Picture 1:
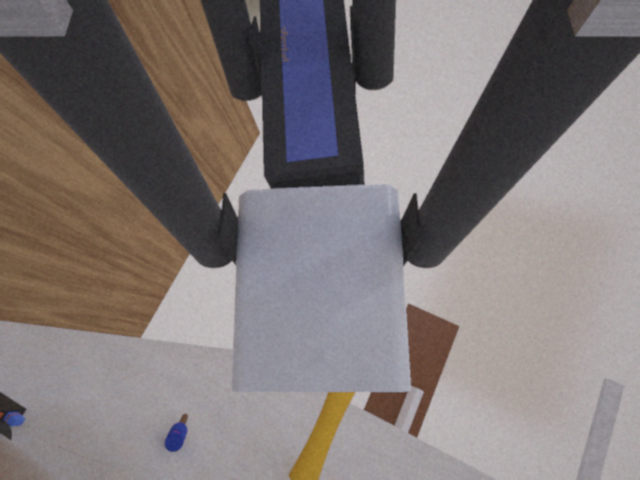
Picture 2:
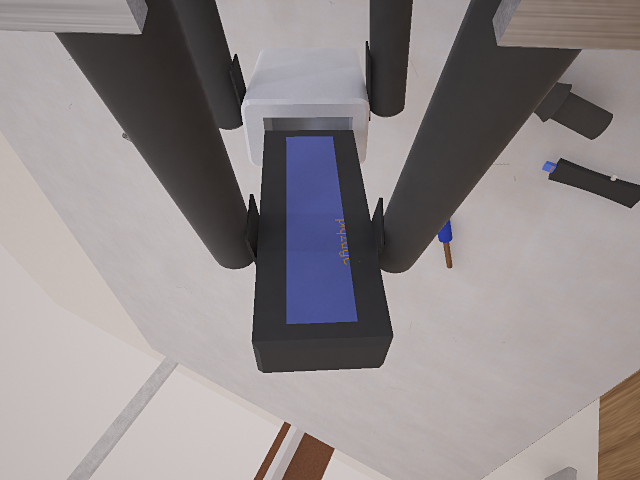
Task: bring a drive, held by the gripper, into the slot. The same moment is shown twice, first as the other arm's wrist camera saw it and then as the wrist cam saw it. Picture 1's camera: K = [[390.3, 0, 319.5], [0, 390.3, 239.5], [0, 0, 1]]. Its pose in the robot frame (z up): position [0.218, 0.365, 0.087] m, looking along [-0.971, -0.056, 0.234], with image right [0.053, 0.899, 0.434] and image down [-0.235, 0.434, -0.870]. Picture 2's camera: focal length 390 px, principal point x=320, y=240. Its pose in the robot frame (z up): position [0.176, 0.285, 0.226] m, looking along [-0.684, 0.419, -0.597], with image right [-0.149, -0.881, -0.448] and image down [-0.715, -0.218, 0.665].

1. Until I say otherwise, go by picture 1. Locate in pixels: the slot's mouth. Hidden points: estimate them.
x=317, y=202

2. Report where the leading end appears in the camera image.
x=316, y=185

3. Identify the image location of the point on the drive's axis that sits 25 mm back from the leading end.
x=311, y=115

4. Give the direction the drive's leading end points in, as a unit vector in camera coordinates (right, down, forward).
[0.07, 0.94, -0.33]

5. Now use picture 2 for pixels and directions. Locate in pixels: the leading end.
x=308, y=145

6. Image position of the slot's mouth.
x=308, y=138

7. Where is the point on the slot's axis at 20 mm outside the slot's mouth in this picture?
x=306, y=170

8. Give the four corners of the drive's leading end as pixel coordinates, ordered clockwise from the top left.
x=269, y=131, x=348, y=131, x=345, y=158, x=271, y=159

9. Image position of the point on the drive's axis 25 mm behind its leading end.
x=312, y=196

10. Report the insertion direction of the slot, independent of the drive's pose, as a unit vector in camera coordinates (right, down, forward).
[0.01, -0.69, 0.72]

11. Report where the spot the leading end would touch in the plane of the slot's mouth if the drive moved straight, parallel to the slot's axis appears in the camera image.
x=309, y=137

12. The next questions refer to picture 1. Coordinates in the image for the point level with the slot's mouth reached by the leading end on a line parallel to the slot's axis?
x=316, y=202

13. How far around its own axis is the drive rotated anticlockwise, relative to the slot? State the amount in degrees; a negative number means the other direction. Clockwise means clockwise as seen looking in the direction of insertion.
-2

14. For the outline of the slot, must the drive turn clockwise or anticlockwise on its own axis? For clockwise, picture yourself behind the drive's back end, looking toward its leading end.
Anticlockwise

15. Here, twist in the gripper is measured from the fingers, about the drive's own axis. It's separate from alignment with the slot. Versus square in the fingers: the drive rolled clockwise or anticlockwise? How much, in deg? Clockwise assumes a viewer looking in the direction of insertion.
0°

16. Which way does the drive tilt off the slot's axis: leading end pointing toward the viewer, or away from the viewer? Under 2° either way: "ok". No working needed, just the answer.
Toward

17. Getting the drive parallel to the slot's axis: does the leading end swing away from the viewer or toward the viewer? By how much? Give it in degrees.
6° away

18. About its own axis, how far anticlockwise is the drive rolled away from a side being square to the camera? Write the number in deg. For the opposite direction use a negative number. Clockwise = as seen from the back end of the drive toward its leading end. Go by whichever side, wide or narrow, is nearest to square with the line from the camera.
-6

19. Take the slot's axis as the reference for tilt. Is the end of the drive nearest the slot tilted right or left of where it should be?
right

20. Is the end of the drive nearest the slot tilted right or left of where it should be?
right
